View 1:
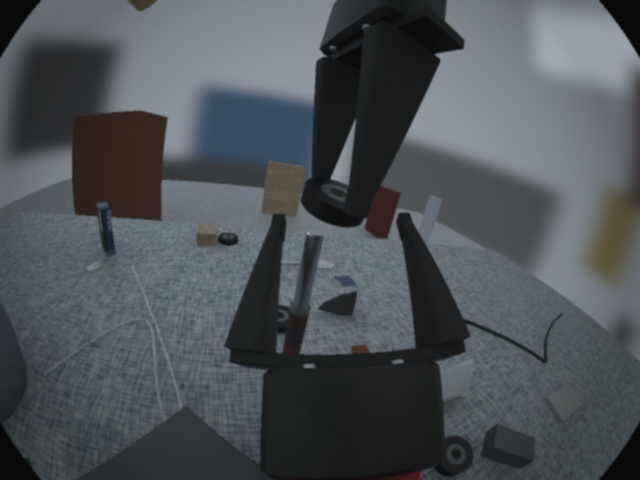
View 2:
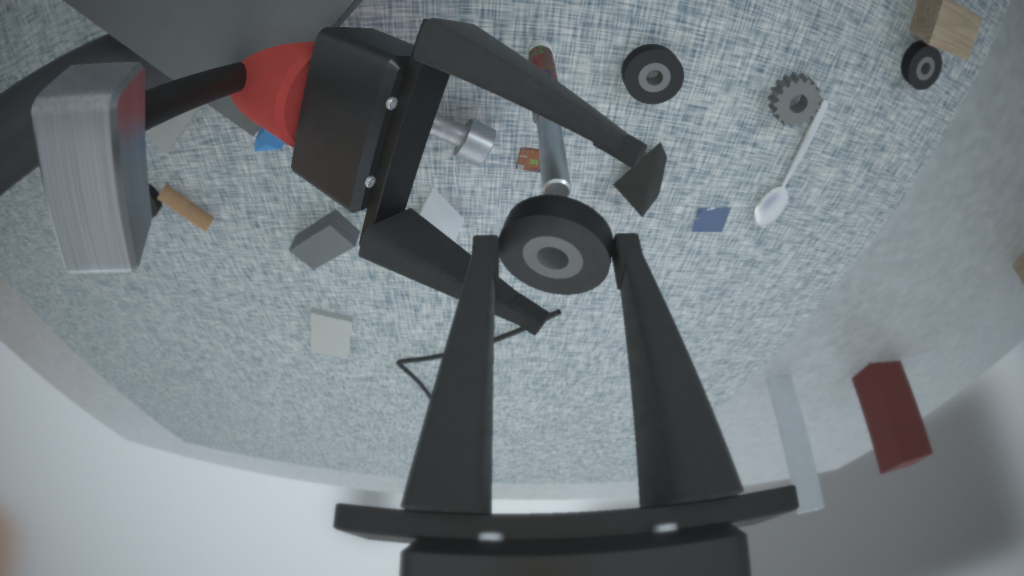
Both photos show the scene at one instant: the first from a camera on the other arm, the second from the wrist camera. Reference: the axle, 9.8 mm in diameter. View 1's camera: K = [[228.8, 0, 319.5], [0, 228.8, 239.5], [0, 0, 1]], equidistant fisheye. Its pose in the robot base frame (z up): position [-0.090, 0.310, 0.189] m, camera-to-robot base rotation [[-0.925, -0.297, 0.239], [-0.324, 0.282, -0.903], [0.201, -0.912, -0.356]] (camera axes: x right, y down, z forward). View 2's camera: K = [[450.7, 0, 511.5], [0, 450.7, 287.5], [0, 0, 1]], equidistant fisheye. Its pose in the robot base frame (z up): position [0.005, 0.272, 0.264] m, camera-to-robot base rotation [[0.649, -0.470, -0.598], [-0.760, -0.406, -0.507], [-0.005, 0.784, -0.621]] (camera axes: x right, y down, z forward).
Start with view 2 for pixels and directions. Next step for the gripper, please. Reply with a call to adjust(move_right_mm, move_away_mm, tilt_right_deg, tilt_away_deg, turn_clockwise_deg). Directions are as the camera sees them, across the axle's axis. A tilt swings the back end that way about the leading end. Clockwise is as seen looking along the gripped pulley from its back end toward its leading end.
adjust(0.7, -6.6, 15, 1, 0)
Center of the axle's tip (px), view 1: [315, 232]
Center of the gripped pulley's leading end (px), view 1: [332, 208]
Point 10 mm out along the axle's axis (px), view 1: [319, 215]
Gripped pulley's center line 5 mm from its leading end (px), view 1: [335, 200]
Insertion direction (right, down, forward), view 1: [-0.20, 0.91, 0.36]
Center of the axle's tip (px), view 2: [556, 191]
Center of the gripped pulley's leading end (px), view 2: [559, 235]
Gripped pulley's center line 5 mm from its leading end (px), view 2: [555, 247]
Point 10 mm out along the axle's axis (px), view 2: [558, 212]
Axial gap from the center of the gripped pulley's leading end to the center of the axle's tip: 14.0 mm
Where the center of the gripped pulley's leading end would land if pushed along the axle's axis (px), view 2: [556, 206]
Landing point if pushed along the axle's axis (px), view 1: [326, 233]
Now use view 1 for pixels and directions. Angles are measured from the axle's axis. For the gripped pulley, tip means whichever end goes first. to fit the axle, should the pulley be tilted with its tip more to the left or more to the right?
right
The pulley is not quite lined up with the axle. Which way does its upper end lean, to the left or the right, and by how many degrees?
To the right, 8°
